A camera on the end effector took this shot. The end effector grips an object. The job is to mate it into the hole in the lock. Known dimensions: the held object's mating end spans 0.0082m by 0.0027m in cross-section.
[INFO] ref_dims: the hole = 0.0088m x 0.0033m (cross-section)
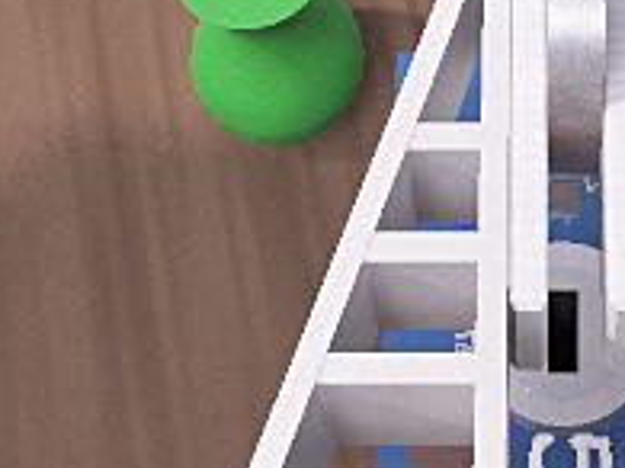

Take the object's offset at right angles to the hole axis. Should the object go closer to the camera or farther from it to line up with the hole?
Closer
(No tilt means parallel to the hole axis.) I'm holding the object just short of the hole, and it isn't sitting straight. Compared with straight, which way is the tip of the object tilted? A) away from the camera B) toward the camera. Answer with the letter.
A
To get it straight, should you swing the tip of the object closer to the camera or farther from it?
closer
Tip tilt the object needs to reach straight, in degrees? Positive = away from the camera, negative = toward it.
-3°
